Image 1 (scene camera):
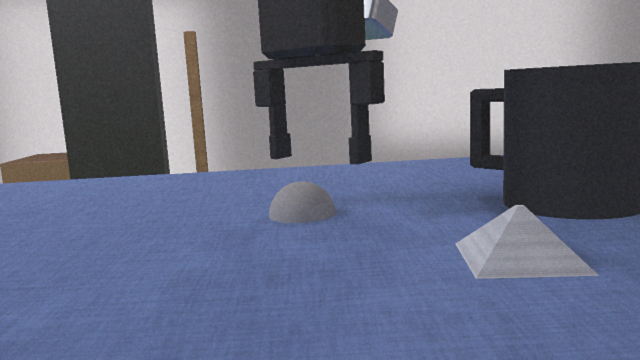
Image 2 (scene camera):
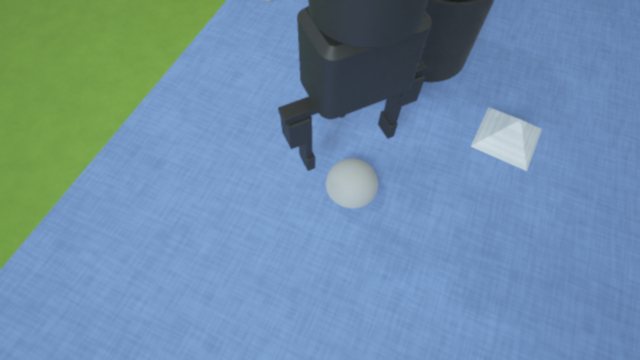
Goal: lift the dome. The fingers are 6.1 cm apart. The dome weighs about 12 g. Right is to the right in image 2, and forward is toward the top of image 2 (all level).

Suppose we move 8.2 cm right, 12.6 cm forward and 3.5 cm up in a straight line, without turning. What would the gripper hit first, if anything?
The mug
